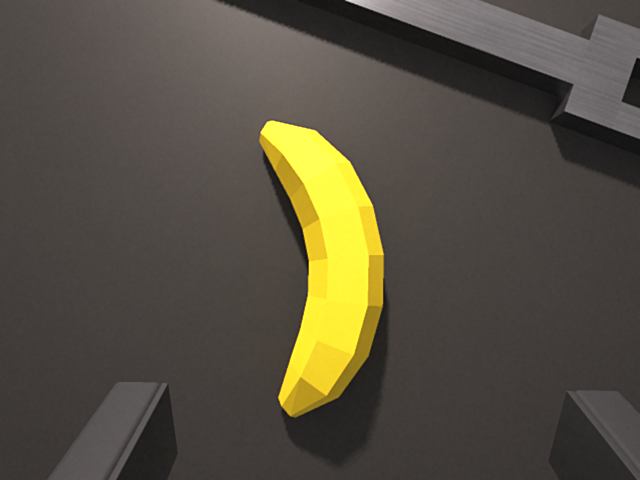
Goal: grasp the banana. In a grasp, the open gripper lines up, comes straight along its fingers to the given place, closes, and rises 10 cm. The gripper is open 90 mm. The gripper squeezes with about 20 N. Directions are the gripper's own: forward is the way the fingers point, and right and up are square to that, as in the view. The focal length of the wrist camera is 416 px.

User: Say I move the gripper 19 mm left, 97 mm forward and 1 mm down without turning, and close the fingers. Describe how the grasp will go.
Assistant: It's held firmly, and lifts cleanly.

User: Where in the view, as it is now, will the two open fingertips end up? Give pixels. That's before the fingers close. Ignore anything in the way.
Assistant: [206, 261] and [403, 264]

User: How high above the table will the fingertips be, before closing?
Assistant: 15 mm
